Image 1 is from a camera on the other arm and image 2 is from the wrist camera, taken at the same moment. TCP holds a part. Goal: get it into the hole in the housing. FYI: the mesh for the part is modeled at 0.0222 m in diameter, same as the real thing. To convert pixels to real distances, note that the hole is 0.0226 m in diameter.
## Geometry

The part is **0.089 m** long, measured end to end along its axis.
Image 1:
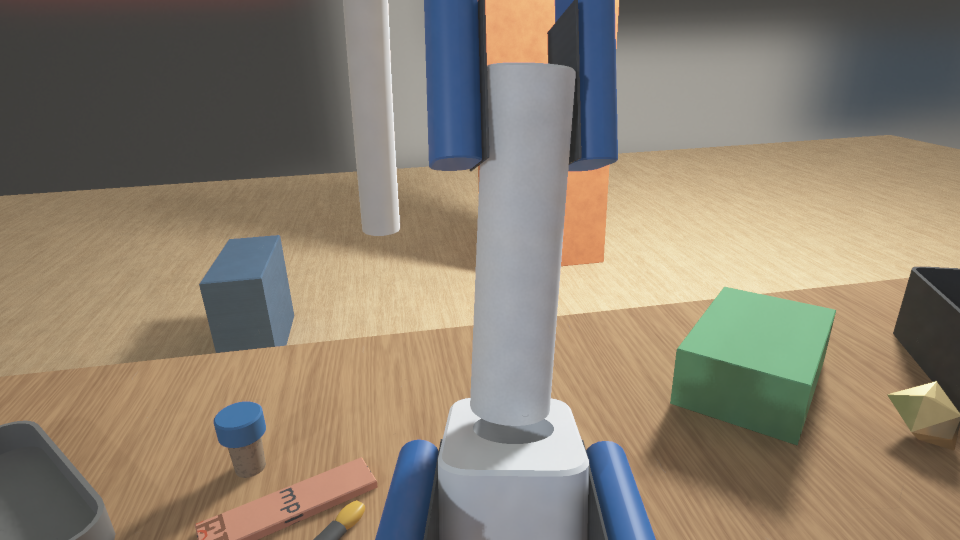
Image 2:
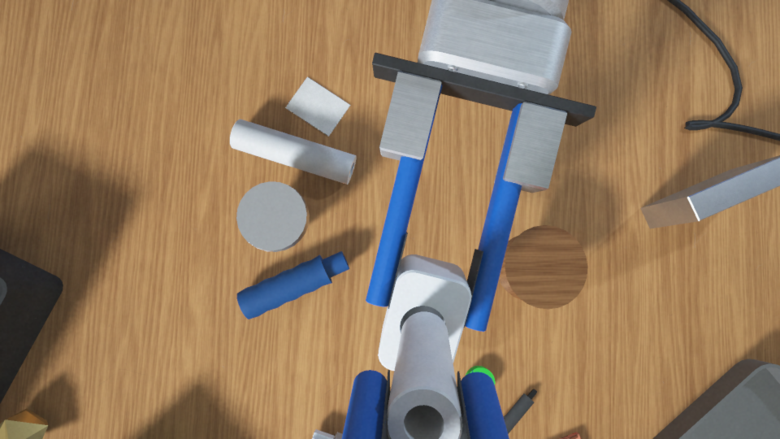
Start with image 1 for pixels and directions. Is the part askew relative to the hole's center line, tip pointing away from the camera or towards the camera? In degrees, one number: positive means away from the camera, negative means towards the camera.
6

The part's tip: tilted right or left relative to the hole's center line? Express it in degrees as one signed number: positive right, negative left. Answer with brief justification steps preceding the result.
Tip at x=509, y=406
50 mm back along its center line: x=520, y=228
If it were straight, that would be at x=509, y=226
The difference has a component of 10.4 px right
At about 3.81 px/mm, that's 10.4 / 3.81 = 2.7 mm
Its tail end leans asin(2.7 / 50) = 3° that way, so its tip points left
=> -3

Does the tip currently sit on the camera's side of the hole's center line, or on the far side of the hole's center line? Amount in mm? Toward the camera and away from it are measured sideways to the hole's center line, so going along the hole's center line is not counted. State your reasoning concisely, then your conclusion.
Image 1: tip at x=509, y=406, hole at x=513, y=427
Image 2: tip at x=424, y=334, hole at x=422, y=327
Let g be the gap along the axis, d the offset away from image 1's camera, and s the offset to the right in image 1
s ≈ -1.0 mm
In image 1 it looks 5.6 mm out along the axis: 0.93 g + 0.37 d = 5.6
In image 2 it looks 3.2 mm out along the axis: 0.38 g + 0.88 d - 0.29 s = 3.2
Solving: g = 5.7 mm, d = 0.9 mm
=> Far side, 0.9 mm

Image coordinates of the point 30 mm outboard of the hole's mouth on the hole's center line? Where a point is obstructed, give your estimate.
x=513, y=321

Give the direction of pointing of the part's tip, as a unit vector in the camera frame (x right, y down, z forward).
[-0.04, 0.97, 0.23]

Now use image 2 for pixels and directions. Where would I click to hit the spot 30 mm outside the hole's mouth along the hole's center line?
x=424, y=355

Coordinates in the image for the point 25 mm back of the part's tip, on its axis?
x=424, y=351

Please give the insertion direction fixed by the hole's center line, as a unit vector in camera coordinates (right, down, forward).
[0.05, -0.18, 0.98]

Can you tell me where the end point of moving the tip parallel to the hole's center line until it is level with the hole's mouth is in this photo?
x=424, y=330

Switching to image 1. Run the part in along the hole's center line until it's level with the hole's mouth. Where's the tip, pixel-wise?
x=509, y=426

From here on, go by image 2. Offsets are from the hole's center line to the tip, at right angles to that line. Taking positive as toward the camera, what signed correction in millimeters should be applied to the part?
+1.1 mm

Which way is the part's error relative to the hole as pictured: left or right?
Right
